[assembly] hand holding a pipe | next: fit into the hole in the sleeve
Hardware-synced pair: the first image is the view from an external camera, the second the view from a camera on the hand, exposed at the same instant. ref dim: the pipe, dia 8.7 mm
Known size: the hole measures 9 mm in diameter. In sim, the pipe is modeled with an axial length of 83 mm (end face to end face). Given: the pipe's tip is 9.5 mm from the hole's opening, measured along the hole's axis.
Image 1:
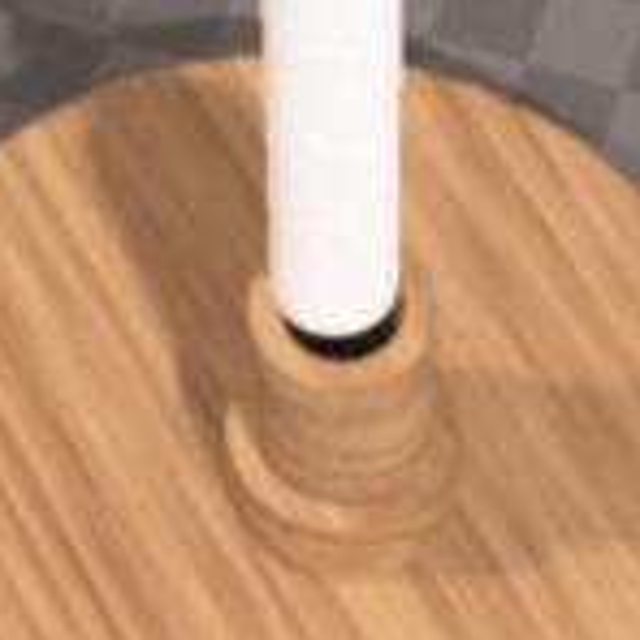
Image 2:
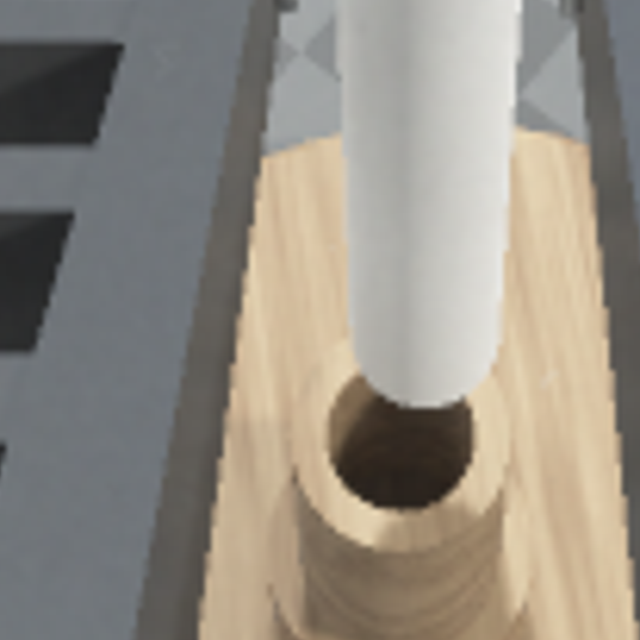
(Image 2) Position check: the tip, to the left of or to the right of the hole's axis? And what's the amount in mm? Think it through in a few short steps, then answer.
Tip at (424, 331), hole at (400, 434)
Gap along the axis ≈ 9.5 mm
Pushed straight in, it lands at (423, 394)
Its miss has a component of 22.2 px to the right
Scale that way ≈ 16.63 px/mm
Offset = 22.2 / 16.63 = 1.3 mm
So: Right, 1.3 mm

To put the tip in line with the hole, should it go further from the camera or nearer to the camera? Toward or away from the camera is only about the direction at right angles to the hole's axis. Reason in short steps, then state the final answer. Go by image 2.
Image 2: tip at (424, 331), hole at (400, 434)
Image 1: tip at (334, 278), hole at (342, 305)
Let g be the gap along the axis, d the offset away from image 2's camera, and s the offset to the right in image 2
s ≈ 1.3 mm
In image 2 it looks 5.5 mm out along the axis: 0.34 g + 0.94 d - 0.01 s = 5.5
In image 1 it looks 1.9 mm out along the axis: 0.45 g - 0.85 d - 0.28 s = 1.9
Solving: g = 9.6 mm, d = 2.4 mm
So: Nearer

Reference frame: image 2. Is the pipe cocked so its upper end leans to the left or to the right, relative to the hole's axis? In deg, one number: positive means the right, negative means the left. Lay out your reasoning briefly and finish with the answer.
Tip at (424, 331)
30 mm back along its center line: (427, 90)
If it were straight, that would be at (429, 89)
The difference has a component of 1.3 px to the left
At about 20.09 px/mm, that's 1.3 / 20.09 = 0.1 mm
Its upper end leans asin(0.1 / 30) = 0° that way
So: 0

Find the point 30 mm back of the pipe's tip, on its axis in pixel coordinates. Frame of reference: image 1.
(331, 66)

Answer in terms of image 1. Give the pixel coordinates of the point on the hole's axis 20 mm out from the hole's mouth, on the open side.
(340, 172)

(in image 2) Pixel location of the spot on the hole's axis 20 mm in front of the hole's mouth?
(401, 297)

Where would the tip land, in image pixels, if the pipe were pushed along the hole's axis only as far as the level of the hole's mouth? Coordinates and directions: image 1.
(335, 339)

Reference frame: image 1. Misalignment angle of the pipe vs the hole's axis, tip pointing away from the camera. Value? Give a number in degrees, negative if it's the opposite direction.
0
